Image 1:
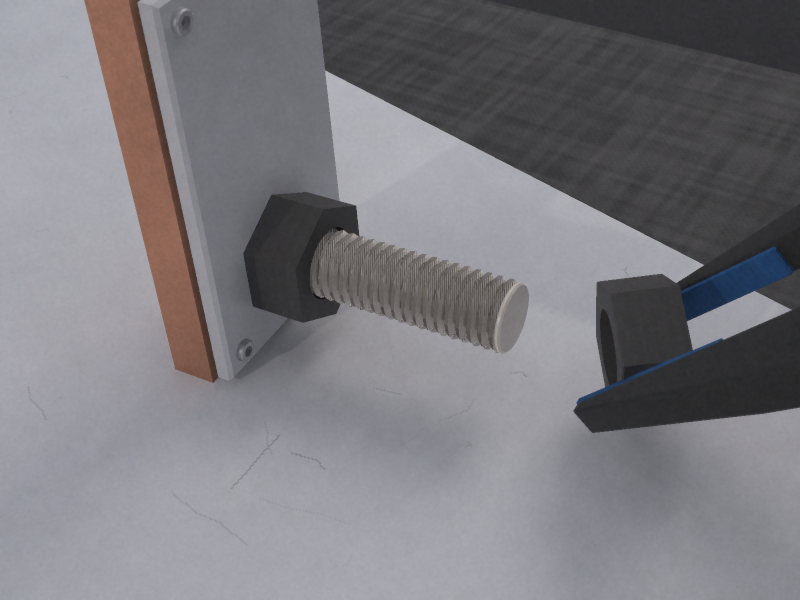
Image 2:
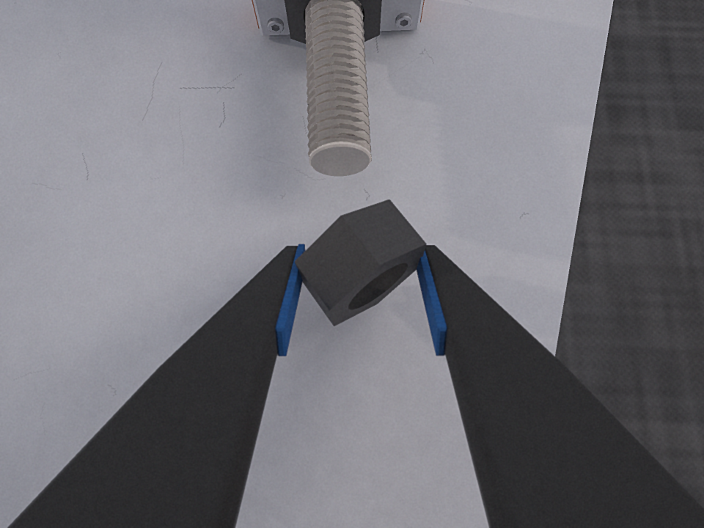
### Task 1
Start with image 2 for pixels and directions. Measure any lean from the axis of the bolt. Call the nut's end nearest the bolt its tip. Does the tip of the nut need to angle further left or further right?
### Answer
Further right
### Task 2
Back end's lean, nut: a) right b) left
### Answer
a
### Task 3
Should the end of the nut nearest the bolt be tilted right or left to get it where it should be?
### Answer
right
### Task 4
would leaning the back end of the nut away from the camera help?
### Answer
yes
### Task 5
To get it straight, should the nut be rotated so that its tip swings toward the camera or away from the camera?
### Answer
Toward the camera
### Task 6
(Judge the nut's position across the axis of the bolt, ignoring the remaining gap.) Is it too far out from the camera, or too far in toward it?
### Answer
Too far out from the camera, 0.9 mm.
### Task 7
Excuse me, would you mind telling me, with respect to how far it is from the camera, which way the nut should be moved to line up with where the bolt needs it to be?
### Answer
Nearer the camera
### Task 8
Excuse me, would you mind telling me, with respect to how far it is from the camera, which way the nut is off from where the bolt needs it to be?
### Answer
Too far from the camera
